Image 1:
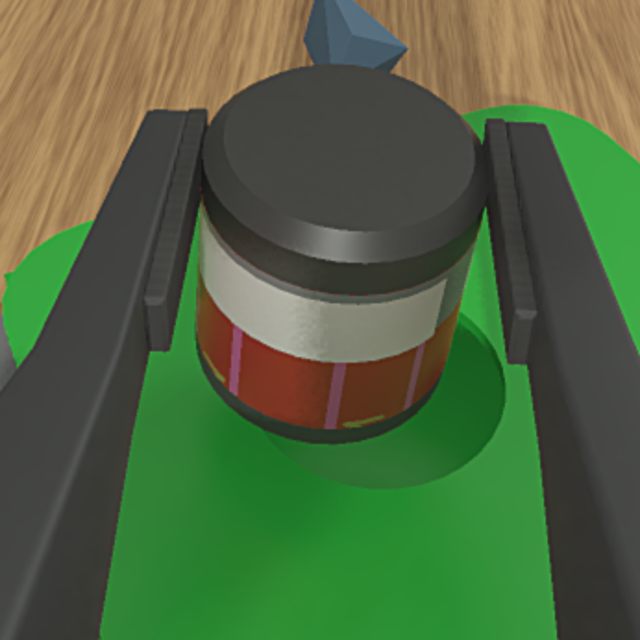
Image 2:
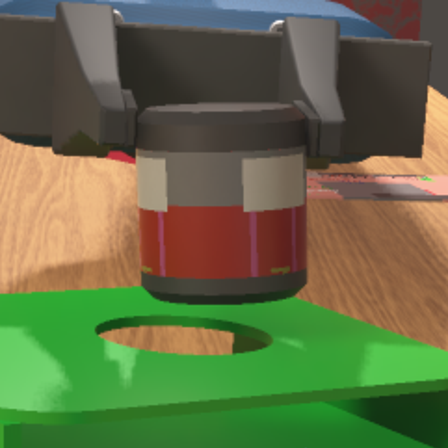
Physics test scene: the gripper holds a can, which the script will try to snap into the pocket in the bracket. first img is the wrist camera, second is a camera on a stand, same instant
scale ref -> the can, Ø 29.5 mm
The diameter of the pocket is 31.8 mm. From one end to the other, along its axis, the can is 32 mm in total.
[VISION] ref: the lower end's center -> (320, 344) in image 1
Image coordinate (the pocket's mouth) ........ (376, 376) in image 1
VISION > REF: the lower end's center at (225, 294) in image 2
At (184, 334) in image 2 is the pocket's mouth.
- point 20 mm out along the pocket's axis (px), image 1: (384, 255)
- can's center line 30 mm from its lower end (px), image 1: (347, 155)
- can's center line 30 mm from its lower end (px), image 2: (220, 119)
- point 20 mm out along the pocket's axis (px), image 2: (190, 220)
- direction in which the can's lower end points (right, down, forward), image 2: [0.02, 0.95, 0.33]
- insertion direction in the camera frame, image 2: [-0.07, 0.92, 0.37]
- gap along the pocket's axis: 7.1 mm
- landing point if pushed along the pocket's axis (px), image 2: (222, 334)
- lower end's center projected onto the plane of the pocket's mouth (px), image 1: (319, 384)
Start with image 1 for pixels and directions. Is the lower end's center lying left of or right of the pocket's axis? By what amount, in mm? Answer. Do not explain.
left, 7.0 mm
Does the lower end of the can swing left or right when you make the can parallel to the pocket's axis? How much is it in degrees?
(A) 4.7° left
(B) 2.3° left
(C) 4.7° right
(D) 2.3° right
C
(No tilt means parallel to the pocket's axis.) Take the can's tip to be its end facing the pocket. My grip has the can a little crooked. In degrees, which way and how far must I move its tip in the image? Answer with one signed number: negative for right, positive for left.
-4.7°
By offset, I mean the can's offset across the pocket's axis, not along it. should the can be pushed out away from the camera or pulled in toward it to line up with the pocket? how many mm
pushed out away from the camera, 1.7 mm
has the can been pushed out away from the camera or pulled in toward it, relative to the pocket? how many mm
pulled in toward the camera, 1.7 mm
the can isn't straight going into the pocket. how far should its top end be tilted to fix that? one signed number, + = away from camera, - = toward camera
+3.4°
